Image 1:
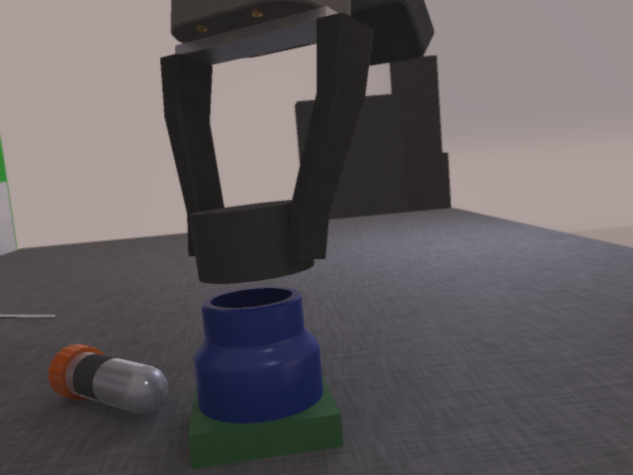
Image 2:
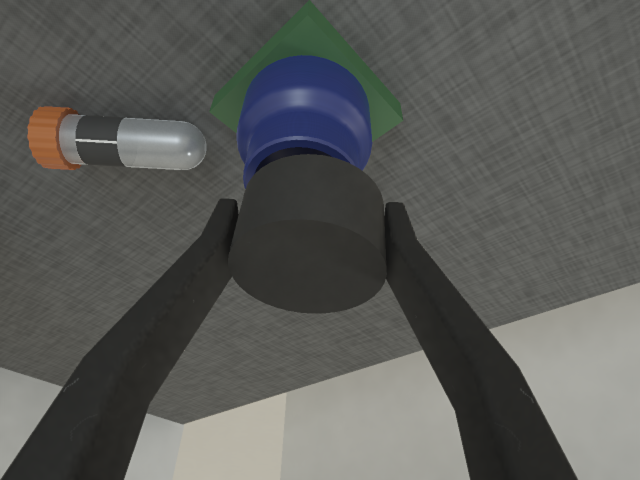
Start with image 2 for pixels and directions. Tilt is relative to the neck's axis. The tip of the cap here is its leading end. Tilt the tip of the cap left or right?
Left

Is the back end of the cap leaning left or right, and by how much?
Left, 2°

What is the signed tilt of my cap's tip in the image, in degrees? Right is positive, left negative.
2°

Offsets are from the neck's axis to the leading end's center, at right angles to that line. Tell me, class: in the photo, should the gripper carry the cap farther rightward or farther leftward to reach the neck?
It should carry it farther leftward.

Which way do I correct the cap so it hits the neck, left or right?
left

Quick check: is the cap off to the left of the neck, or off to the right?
It's off to the right.
